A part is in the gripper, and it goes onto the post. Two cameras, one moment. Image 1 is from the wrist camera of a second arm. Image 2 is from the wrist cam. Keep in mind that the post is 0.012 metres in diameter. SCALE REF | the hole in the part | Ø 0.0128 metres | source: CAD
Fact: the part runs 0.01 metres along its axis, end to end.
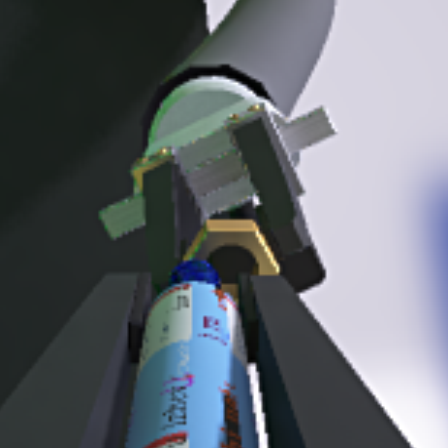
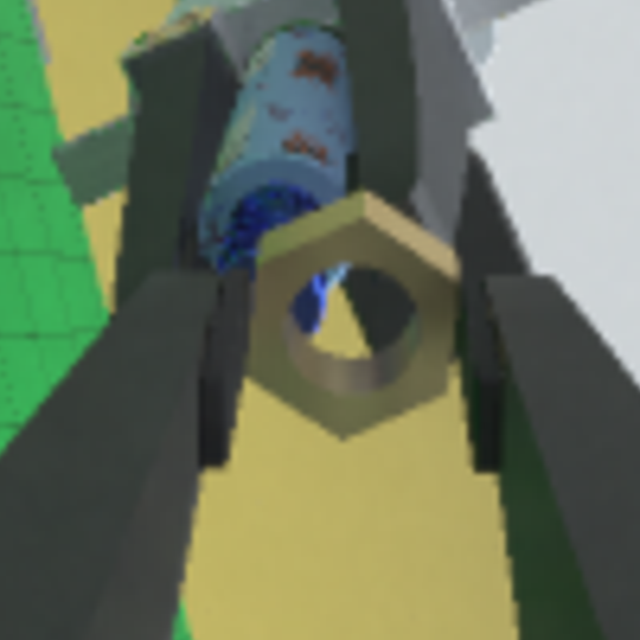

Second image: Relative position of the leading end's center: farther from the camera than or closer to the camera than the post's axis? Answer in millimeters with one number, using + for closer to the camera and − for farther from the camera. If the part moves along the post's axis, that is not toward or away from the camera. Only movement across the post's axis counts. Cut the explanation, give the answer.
2
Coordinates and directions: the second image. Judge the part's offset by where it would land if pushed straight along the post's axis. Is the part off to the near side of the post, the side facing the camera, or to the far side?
near
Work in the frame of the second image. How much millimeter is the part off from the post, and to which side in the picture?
9 mm to the right
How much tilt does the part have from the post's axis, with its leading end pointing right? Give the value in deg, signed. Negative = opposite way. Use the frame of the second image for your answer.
0
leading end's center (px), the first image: (231,271)
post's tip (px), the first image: (194,283)
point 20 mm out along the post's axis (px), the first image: (194,258)
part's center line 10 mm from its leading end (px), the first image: (229,259)
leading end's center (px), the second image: (353,295)
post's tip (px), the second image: (266,305)
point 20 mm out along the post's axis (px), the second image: (254,378)
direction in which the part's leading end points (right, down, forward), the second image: [-0.05, -0.15, 0.99]
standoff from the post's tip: 1 mm
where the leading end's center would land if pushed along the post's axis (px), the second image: (353,292)
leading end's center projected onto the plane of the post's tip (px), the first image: (231,272)
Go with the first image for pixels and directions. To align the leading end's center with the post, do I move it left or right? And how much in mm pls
left, 9 mm
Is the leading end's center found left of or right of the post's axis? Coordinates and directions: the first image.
right
